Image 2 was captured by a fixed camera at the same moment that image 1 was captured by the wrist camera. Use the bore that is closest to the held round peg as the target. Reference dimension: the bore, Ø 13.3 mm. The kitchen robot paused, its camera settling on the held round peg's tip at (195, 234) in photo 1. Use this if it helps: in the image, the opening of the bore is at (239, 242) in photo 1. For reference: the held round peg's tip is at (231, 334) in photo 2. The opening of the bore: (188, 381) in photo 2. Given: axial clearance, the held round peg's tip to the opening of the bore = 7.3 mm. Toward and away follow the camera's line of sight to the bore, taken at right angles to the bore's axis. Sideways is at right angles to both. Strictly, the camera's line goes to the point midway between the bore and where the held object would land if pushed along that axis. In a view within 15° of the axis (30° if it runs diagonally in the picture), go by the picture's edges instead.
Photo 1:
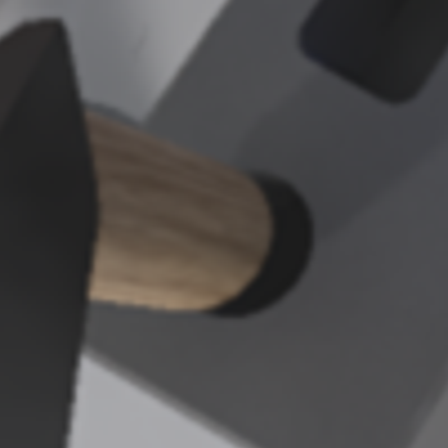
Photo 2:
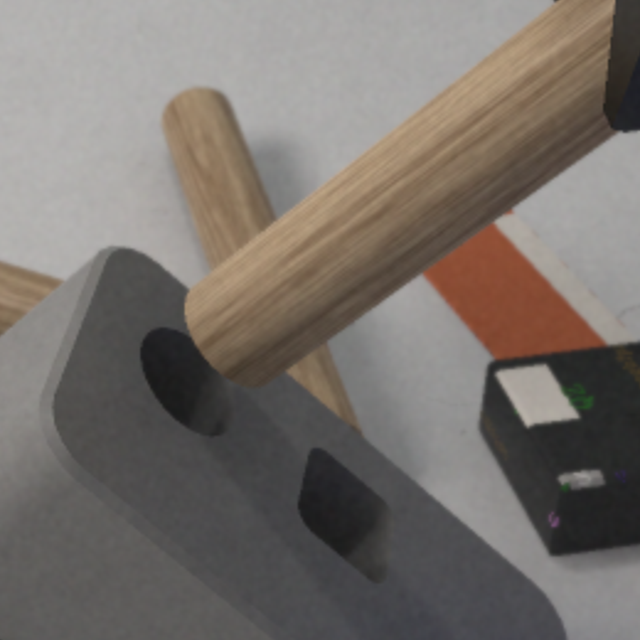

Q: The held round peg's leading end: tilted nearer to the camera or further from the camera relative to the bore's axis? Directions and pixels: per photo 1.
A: further
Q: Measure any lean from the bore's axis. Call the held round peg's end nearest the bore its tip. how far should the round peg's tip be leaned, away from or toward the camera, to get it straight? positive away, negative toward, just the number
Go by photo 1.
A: -3°
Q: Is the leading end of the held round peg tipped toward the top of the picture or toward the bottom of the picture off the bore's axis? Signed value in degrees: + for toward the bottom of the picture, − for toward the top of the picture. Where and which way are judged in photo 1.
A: -1
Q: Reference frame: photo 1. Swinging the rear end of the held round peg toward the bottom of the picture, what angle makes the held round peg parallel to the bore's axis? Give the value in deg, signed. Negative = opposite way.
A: -1
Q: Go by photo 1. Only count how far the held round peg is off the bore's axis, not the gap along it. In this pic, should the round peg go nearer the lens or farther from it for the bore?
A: Nearer
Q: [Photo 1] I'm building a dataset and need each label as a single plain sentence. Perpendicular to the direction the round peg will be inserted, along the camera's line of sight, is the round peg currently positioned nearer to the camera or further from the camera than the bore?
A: It is positioned further from the camera.
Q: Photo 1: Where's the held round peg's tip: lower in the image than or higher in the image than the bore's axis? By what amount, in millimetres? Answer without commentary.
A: 0.5 mm lower
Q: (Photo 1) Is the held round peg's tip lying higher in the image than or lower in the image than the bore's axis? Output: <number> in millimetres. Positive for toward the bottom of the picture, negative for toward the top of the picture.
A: 0.5
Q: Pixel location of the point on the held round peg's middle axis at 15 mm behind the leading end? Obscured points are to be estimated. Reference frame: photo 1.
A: (137, 219)
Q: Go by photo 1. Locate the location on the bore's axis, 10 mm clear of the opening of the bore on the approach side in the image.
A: (201, 230)
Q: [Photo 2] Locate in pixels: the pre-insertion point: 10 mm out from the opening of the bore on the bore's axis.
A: (252, 331)
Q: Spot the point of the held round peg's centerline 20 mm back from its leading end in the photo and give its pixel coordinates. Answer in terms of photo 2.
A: (365, 233)
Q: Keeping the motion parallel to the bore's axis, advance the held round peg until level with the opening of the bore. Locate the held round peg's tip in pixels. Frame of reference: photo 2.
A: (185, 370)
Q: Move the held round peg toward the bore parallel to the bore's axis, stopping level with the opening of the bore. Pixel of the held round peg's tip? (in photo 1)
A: (223, 243)
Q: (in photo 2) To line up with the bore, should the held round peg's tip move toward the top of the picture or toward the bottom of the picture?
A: down
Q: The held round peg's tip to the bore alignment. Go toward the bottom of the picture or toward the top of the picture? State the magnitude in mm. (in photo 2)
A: 1.1 mm down
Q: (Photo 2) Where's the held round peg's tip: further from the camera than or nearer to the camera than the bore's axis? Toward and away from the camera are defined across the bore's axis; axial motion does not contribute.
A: further
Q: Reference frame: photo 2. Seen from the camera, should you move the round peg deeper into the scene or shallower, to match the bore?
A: Shallower
